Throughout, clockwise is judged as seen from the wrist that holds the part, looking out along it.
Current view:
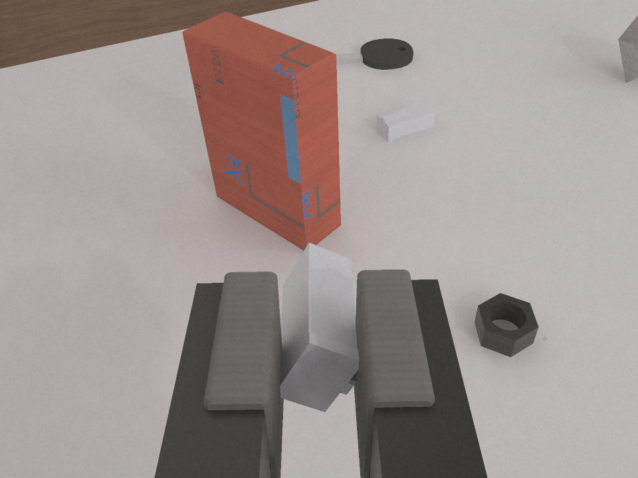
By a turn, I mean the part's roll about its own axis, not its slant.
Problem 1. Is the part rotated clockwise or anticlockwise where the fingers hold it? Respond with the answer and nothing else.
Clockwise
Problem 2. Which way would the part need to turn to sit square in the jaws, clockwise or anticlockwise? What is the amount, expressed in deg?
Anticlockwise, 27 deg
